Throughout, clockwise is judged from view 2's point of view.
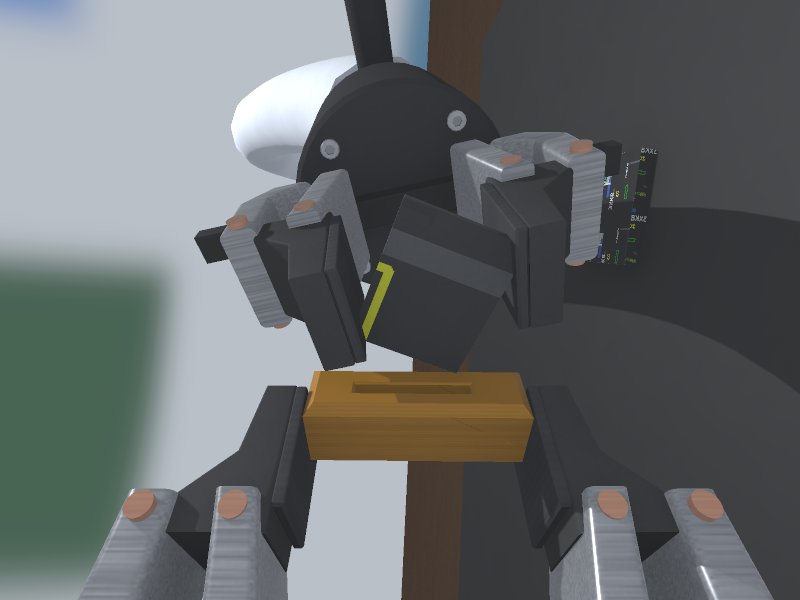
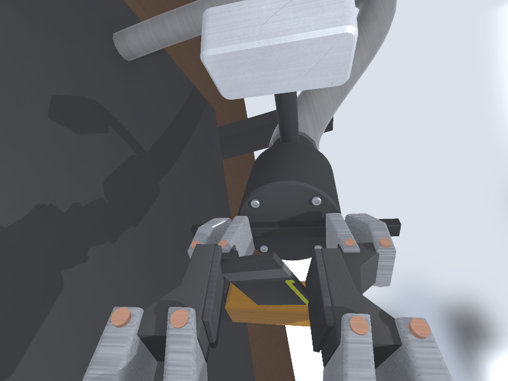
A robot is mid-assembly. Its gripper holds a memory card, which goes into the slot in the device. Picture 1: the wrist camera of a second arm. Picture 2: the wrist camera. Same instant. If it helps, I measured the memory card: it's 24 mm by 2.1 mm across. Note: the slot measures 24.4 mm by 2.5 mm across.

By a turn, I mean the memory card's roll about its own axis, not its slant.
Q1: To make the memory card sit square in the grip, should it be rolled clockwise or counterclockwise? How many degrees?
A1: counterclockwise, 12 degrees
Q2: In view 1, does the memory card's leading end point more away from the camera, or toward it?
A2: away
